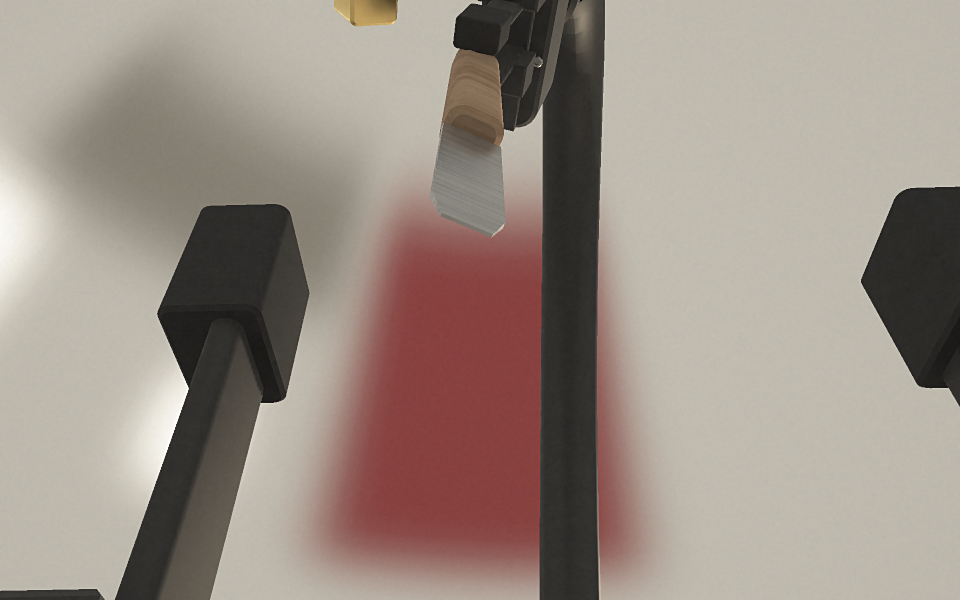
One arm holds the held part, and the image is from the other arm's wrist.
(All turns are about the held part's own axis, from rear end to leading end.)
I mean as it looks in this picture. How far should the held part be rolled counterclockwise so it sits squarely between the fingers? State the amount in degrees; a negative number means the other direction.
16

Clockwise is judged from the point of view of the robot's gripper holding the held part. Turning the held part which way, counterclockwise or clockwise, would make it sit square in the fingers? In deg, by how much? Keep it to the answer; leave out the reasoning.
clockwise, 16 deg
